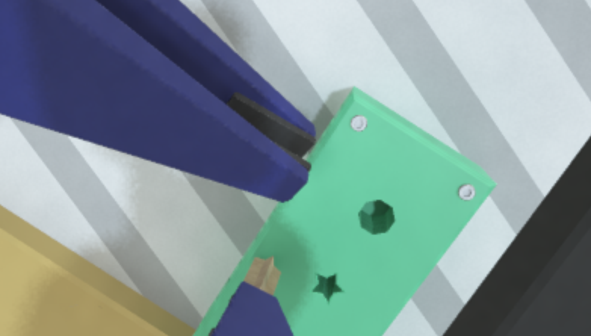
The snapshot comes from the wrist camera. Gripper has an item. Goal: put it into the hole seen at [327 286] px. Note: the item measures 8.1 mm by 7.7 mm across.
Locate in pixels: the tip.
x=265, y=268

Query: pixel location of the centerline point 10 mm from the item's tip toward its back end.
x=259, y=282

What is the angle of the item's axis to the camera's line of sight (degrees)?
22°

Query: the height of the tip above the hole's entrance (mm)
2.4 mm

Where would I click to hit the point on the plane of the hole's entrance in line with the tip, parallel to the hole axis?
x=267, y=265

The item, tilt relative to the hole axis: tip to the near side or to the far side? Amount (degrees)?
0°

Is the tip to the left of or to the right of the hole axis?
left

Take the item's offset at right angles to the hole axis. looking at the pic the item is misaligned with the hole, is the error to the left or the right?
to the left

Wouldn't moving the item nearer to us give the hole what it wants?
No

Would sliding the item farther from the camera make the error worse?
No
